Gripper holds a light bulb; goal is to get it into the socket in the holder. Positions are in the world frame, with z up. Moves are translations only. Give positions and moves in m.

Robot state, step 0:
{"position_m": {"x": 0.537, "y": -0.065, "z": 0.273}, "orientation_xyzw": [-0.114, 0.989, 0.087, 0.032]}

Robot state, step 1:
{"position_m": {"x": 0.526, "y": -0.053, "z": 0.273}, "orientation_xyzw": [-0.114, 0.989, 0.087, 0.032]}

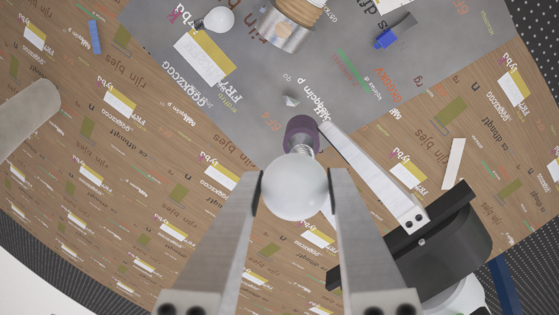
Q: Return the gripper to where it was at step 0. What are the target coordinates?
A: {"x": 0.537, "y": -0.065, "z": 0.273}
